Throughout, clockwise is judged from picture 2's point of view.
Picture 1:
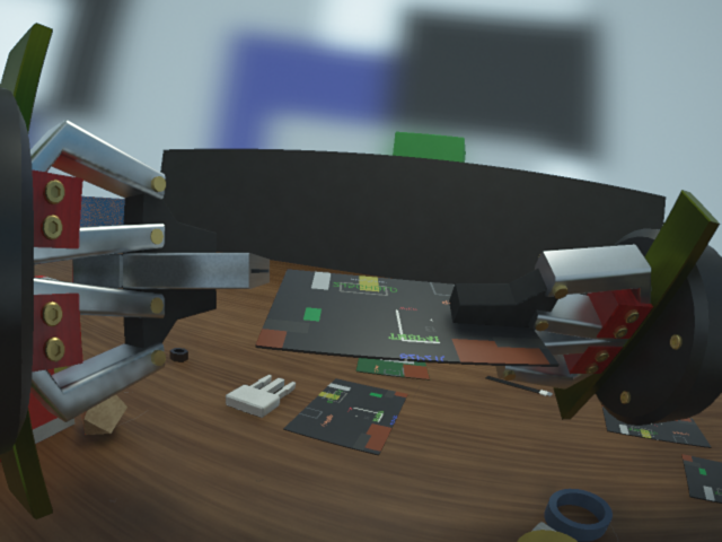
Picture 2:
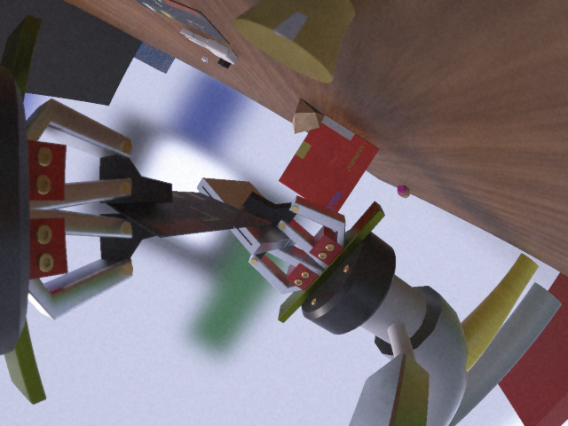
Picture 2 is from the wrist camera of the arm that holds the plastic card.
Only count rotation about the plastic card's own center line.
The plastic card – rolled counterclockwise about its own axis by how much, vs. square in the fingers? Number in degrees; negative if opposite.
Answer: -20
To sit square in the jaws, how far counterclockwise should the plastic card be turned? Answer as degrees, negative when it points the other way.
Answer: +20
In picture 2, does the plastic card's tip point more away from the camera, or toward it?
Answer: away
